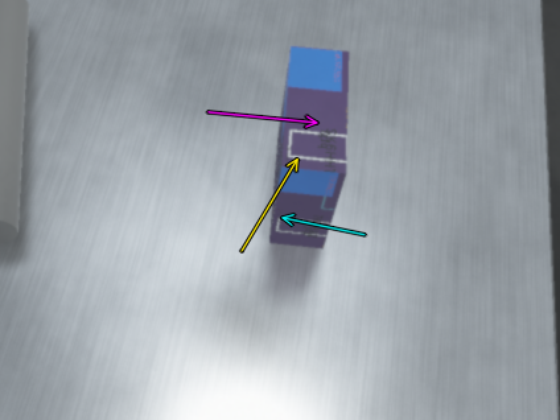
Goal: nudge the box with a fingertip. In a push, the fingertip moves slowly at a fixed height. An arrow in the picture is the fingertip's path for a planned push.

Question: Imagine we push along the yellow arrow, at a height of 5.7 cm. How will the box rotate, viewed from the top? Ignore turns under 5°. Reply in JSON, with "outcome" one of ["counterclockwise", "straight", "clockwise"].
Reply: {"outcome": "straight"}
